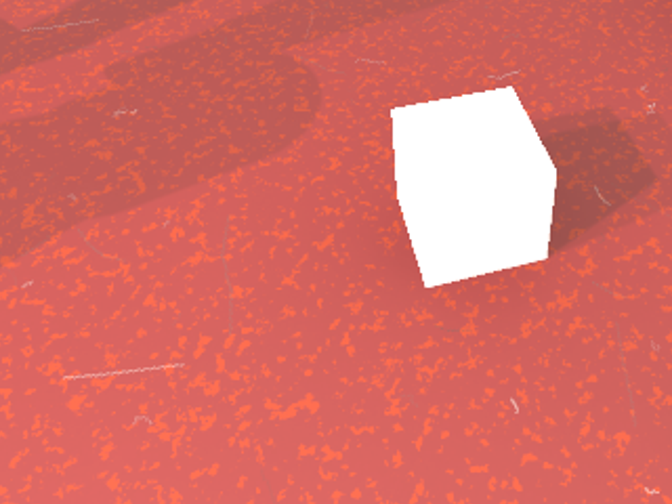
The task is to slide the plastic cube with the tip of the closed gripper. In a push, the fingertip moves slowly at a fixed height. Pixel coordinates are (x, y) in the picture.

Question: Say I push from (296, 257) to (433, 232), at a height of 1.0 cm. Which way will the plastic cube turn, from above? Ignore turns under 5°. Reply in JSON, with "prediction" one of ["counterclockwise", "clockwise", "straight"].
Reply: {"prediction": "counterclockwise"}

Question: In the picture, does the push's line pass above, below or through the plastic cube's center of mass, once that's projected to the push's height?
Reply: Below it

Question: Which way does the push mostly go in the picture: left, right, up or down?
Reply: right
